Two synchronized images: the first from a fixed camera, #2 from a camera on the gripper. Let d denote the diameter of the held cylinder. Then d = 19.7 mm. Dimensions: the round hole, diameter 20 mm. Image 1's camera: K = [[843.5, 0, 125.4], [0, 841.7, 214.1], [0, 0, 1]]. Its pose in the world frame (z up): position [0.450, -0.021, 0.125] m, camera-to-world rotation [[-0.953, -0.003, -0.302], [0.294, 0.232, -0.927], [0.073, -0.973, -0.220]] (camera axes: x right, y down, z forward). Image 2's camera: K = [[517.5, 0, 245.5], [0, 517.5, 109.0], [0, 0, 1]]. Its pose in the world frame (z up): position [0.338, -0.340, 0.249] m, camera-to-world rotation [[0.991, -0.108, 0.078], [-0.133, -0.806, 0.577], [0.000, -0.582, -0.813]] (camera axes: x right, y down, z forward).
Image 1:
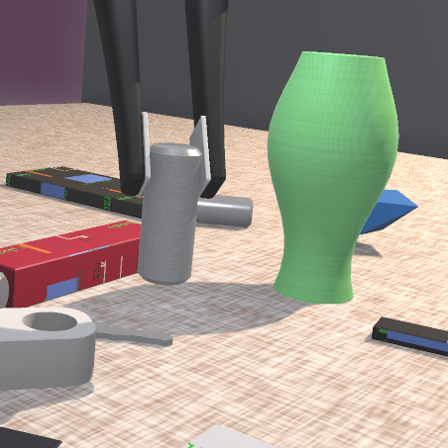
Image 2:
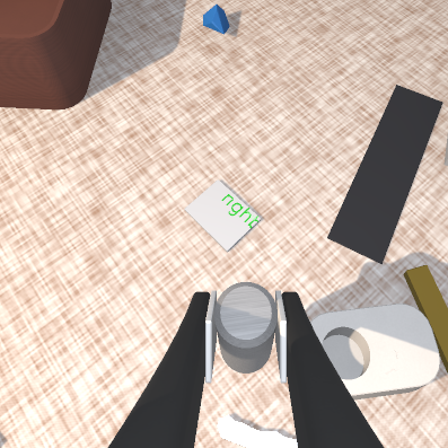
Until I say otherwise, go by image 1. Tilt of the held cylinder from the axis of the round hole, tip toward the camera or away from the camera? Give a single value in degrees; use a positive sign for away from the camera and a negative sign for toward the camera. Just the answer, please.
0

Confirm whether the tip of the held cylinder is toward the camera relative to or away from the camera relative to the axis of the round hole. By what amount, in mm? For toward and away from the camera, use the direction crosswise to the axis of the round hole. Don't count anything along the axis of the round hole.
away, 7.5 mm

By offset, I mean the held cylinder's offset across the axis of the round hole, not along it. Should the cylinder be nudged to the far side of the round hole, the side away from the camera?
No
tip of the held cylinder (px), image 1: (163, 278)
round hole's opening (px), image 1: (49, 321)
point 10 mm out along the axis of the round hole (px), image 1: (51, 294)
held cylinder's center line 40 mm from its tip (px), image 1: (173, 171)
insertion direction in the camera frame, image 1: [-0.07, 0.97, 0.22]
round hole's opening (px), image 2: (345, 352)
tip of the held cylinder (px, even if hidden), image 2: (245, 345)
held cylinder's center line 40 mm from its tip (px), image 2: (245, 319)
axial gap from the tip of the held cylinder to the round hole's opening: 16.8 mm
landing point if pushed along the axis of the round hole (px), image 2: (245, 354)
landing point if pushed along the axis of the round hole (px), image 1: (160, 321)
